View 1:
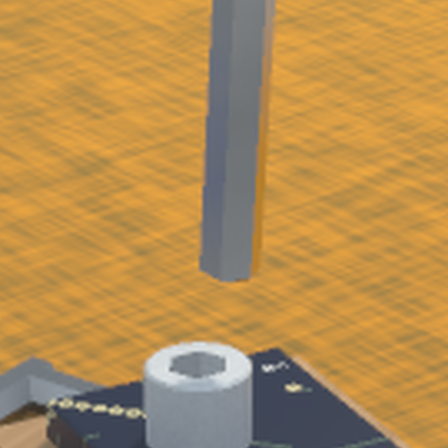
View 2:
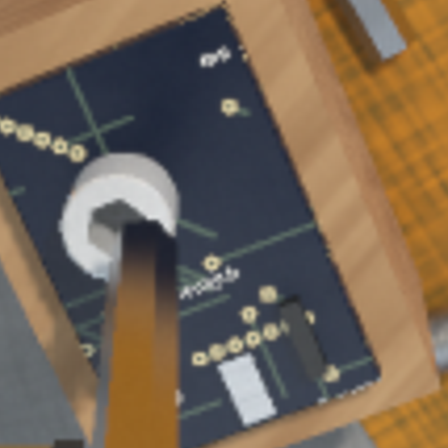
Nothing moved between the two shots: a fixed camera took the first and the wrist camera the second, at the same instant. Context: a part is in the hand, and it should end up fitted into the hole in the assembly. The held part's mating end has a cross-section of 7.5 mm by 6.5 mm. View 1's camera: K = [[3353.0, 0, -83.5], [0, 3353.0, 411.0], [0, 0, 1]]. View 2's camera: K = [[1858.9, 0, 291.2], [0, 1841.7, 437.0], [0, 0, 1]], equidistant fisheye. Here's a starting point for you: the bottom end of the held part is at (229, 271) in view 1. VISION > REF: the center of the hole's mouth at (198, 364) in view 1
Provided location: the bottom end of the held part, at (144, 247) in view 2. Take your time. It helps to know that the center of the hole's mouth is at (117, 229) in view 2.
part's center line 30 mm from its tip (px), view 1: (241, 37)
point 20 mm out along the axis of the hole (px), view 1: (195, 213)
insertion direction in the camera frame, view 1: [0.05, 0.89, 0.45]
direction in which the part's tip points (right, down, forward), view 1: [0.00, 0.89, 0.46]
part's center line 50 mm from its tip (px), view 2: (135, 435)
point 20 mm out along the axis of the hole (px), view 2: (100, 286)
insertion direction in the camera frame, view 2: [0.00, -0.41, 0.91]
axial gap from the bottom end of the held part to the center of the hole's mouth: 11.5 mm
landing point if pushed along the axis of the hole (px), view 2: (151, 216)
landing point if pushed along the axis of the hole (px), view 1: (230, 357)

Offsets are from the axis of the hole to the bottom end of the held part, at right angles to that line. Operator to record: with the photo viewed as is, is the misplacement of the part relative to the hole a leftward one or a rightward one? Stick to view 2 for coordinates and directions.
Rightward

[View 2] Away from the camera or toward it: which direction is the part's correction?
Away from the camera.

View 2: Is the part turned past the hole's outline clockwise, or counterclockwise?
clockwise

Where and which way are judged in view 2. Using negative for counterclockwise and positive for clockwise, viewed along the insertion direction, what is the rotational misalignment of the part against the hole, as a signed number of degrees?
+16°

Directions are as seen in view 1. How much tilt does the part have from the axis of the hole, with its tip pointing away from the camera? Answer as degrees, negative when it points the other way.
0

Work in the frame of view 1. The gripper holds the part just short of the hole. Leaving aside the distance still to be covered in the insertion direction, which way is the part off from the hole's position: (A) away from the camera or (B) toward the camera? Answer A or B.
A

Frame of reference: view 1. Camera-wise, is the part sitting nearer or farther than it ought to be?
farther
